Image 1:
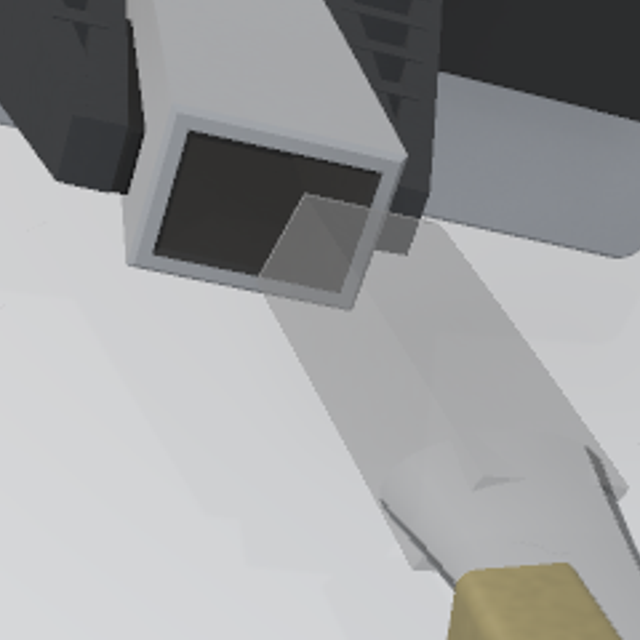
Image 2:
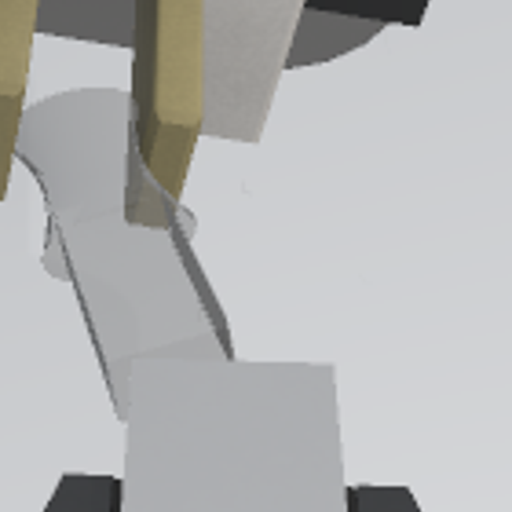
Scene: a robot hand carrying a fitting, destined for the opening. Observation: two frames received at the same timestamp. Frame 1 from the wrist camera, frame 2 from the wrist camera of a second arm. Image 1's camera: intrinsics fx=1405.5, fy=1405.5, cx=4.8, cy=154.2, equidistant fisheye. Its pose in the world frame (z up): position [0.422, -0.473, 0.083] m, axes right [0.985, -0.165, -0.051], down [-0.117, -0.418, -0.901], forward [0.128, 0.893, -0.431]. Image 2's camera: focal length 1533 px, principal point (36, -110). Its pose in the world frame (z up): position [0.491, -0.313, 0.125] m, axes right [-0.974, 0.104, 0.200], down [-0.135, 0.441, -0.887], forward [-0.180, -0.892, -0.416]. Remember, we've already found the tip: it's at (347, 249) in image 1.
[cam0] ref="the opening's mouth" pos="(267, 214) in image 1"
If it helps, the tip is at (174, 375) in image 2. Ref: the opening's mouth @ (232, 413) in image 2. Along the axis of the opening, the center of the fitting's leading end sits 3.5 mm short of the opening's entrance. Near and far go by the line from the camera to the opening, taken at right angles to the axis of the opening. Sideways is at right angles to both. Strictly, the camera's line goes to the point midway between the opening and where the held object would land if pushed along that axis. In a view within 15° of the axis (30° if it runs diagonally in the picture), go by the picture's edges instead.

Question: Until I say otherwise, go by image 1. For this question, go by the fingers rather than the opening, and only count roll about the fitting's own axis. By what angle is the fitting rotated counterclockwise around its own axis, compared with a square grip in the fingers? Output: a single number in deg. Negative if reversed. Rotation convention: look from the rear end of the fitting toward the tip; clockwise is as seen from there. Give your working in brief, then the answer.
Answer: Across its tip, its midline runs from (324, 288) to (371, 208)
Square in the fingers, that would run from (340, 288) to (354, 207)
So it's rolled about 22° clockwise
Final answer: -22

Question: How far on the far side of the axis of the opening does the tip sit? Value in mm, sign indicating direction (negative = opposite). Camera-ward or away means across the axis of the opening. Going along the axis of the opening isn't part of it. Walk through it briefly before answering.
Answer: Image 1: tip at (347, 249), opening at (267, 214)
Image 2: tip at (174, 375), opening at (232, 413)
Let g be the gap along the axis, d the offset away from image 1's camera, and s the offset to the right in image 1
s ≈ 4.0 mm
In image 1 it looks 3.4 mm out along the axis: 0.46 g + 0.89 d - 0.04 s = 3.4
In image 2 it looks 2.7 mm out along the axis: 0.7 g - 0.59 d + 0.39 s = 2.7
Solving: g = 3.5 mm, d = 2.2 mm
Final answer: 2.2

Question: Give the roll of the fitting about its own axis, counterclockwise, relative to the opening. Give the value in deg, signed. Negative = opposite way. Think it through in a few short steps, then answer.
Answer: Across its tip, its midline runs from (324, 288) to (371, 208)
Matched to the opening, that would run from (330, 289) to (365, 207)
So it's rolled about 8° clockwise
Final answer: -8

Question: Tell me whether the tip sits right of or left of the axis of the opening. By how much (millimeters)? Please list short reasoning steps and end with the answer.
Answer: Tip at (347, 249), opening at (267, 214)
Gap along the axis ≈ 3.5 mm
Pushed straight in, it lands at (338, 223)
Its miss has a component of 64.5 px right
Scale that way ≈ 15.94 px/mm
Offset = 64.5 / 15.94 = 4.0 mm
Final answer: 4.0 mm right

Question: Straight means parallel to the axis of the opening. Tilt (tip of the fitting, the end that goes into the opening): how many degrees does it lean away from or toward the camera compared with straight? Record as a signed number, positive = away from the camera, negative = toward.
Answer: -15°
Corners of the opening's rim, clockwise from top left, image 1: (192, 136), (375, 177), (336, 287), (159, 250)
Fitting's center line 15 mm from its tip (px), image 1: (454, 416)
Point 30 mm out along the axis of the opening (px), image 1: (347, 514)
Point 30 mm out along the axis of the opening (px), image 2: (230, 181)
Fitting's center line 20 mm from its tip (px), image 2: (120, 244)
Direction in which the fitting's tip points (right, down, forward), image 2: [0.17, 0.31, -0.94]
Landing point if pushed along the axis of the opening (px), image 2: (173, 407)
